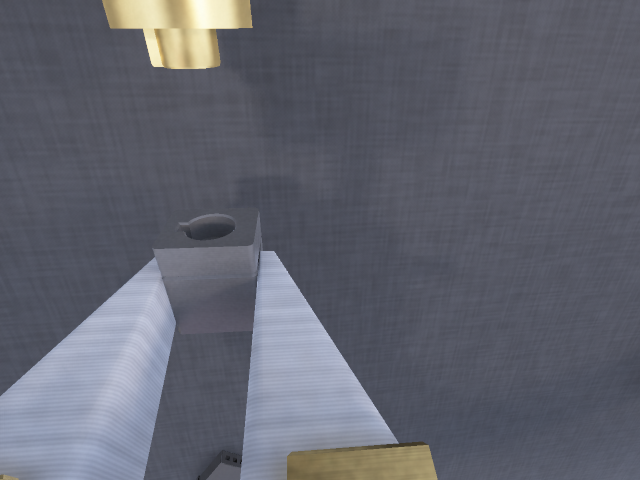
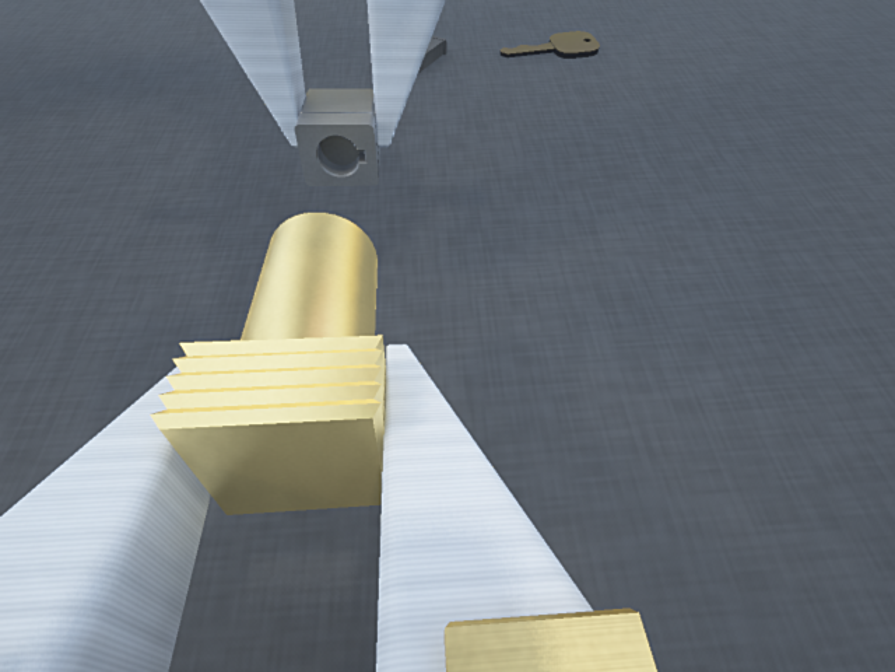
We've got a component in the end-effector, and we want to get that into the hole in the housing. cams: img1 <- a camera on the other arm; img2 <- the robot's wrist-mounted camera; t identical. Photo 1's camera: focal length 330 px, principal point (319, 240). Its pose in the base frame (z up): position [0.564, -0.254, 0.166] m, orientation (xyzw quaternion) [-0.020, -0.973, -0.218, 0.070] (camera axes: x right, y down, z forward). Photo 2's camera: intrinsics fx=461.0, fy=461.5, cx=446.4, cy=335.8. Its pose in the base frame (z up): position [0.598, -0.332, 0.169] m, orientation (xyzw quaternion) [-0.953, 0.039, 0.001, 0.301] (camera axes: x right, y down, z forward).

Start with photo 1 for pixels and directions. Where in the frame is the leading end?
(192, 66)

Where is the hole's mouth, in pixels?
(210, 226)

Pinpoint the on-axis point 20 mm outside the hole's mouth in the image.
(191, 126)

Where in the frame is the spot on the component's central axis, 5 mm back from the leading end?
(186, 31)

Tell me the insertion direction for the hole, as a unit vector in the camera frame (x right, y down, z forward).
[-0.01, 0.84, 0.54]

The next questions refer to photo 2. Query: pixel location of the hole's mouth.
(338, 156)

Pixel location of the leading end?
(327, 244)

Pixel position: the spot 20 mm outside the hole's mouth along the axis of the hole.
(330, 199)

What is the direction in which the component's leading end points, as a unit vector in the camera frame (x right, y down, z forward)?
[-0.08, -0.73, 0.68]

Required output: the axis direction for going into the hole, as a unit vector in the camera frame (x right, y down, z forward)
[-0.07, -0.73, 0.68]

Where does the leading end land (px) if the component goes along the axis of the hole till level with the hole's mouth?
(338, 177)

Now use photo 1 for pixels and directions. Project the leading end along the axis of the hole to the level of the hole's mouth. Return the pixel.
(218, 213)

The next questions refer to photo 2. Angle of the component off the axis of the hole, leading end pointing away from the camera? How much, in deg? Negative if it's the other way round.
0

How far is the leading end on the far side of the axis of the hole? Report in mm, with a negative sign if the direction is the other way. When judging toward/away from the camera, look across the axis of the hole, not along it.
5.4

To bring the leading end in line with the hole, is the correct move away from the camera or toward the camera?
Toward

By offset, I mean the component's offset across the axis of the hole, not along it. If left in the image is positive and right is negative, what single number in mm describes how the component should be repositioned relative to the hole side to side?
+1.0 mm

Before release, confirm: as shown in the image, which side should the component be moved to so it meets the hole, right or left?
Left
